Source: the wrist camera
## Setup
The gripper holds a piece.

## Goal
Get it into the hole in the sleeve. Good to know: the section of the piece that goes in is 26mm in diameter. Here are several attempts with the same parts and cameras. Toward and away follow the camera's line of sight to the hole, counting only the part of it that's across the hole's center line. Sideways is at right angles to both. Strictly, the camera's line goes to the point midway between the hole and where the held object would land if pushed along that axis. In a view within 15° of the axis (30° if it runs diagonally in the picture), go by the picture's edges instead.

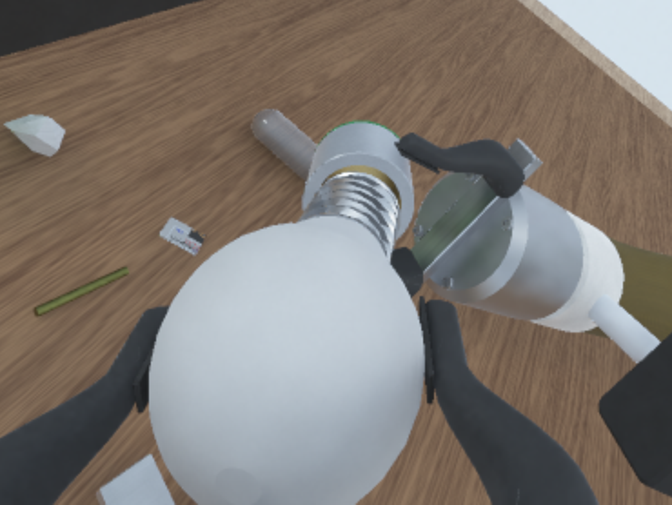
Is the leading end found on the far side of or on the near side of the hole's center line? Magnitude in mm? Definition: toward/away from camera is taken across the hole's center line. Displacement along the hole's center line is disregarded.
6 mm to the near side
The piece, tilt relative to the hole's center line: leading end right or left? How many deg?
10.0° right
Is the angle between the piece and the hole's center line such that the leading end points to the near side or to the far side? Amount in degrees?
1.1° to the near side
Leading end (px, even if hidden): (357, 211)
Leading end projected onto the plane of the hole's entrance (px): (358, 185)

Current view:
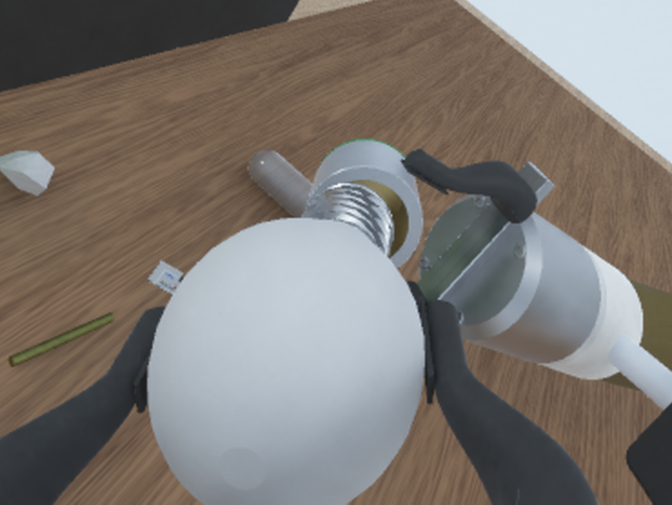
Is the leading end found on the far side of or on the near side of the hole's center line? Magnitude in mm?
2 mm to the near side
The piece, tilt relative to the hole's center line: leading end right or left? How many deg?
8.3° right
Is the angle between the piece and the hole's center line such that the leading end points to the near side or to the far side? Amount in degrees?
1.5° to the near side
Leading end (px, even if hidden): (350, 223)
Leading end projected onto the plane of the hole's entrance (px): (351, 217)

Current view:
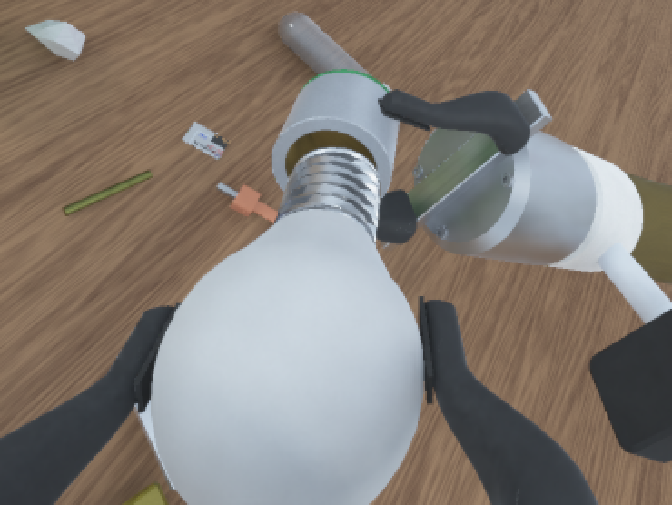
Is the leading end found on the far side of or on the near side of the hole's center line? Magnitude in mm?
1 mm to the near side
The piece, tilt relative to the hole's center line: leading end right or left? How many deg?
1.8° left
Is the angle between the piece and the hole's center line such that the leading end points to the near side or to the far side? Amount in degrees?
0.6° to the far side
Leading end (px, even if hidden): (336, 182)
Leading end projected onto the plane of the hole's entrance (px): (340, 169)

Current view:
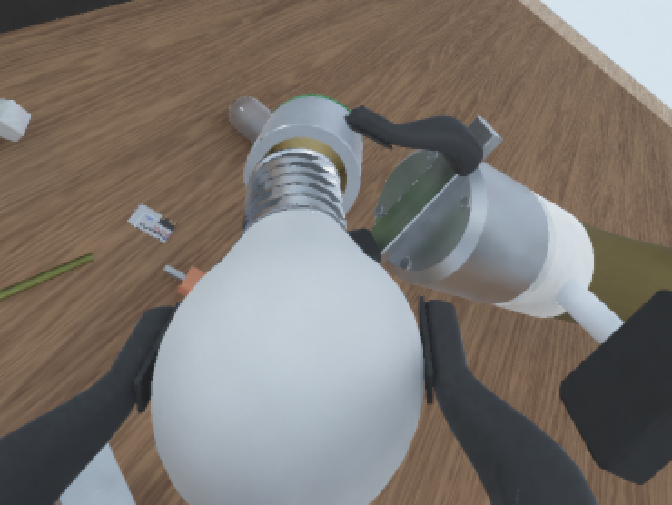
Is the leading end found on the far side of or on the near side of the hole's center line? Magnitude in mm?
5 mm to the near side
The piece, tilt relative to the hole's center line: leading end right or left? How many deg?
10.7° left
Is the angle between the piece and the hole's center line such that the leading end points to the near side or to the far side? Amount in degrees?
9.4° to the near side
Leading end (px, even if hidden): (294, 183)
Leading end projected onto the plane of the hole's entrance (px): (301, 163)

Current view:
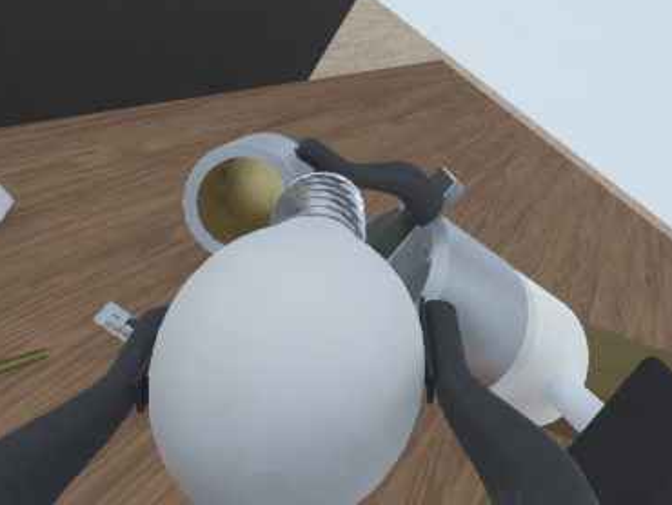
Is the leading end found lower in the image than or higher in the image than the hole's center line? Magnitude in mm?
1 mm lower
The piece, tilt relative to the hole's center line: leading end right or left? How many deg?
2.4° left
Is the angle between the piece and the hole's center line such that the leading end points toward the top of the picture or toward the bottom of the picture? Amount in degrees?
15.2° up
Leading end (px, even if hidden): (322, 210)
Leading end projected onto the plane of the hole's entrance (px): (324, 206)

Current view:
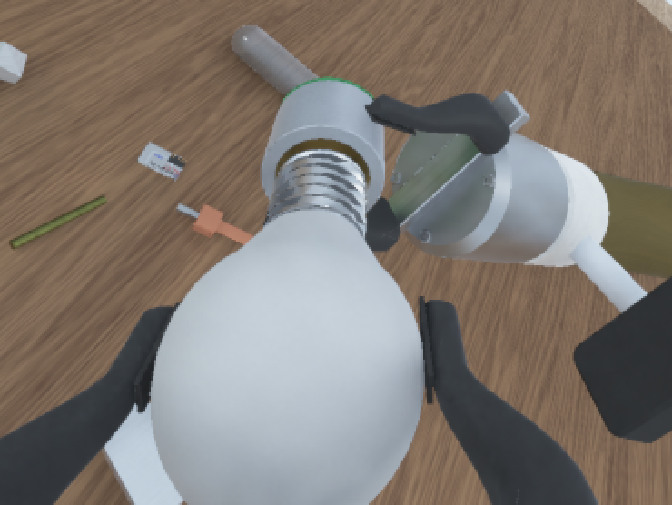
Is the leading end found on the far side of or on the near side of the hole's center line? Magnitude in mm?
0 mm
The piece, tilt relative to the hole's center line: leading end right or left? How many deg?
0.3° right
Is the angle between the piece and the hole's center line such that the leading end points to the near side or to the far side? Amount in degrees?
0.2° to the near side
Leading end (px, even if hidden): (321, 184)
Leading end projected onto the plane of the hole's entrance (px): (322, 177)

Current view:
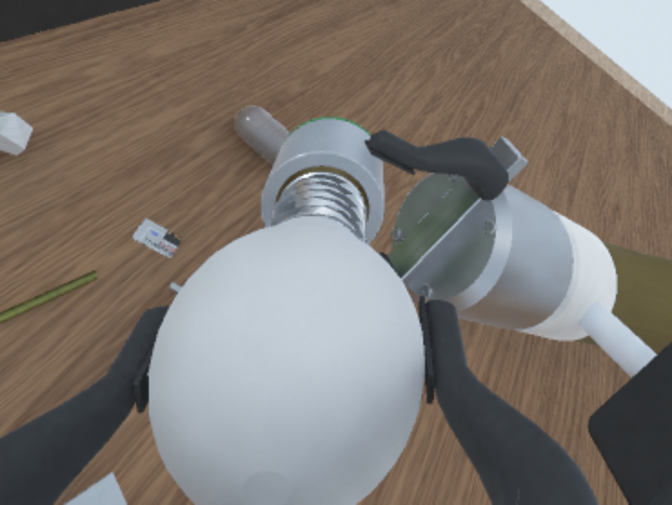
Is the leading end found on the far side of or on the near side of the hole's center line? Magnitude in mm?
0 mm
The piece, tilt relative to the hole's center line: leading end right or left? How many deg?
0.0°
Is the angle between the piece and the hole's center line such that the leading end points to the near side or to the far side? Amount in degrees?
0.0°
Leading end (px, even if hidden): (322, 210)
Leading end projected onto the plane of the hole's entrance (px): (322, 209)

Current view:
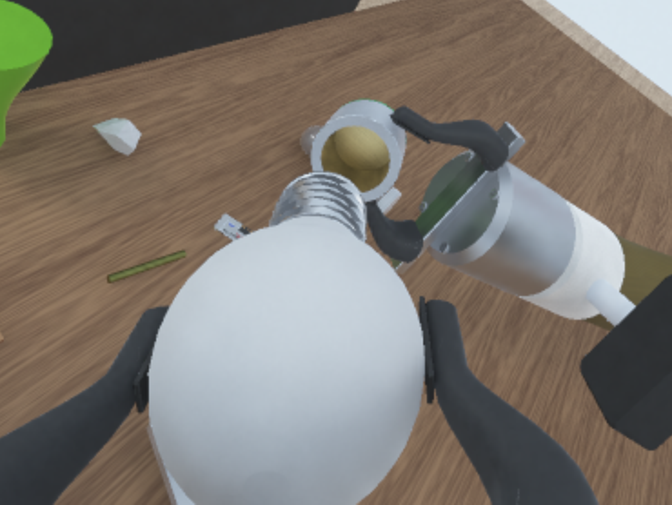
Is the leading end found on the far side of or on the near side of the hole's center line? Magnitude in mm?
3 mm to the near side
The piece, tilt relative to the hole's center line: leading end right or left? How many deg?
8.9° left
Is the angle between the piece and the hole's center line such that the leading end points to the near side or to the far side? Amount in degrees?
1.6° to the near side
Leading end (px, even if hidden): (322, 210)
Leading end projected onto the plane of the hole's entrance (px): (354, 151)
